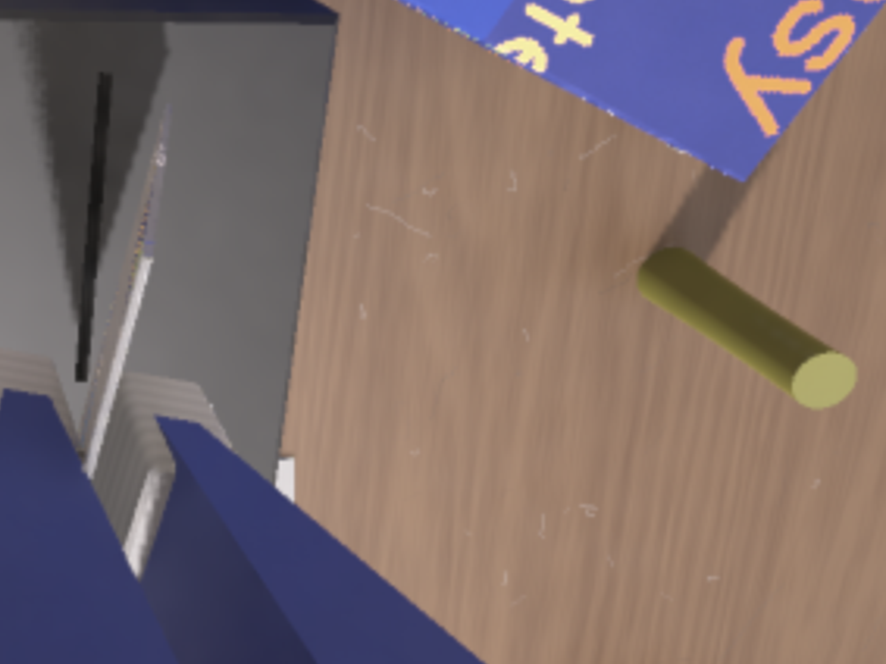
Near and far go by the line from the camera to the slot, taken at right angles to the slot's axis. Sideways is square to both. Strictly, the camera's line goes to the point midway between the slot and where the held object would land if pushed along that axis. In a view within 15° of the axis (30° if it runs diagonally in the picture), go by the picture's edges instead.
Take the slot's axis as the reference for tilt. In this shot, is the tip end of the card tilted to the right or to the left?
It's tilted to the right.
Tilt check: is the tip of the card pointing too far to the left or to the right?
right
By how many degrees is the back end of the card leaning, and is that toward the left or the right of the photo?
11°, toward the left.
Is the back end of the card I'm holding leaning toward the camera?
Yes.
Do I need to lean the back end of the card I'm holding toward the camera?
No.
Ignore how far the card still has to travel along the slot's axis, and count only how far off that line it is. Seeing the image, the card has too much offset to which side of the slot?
The right
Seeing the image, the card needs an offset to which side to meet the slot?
The left
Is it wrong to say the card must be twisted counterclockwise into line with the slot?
No
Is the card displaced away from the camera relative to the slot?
Yes
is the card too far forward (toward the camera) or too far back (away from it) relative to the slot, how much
too far back, 2.5 mm
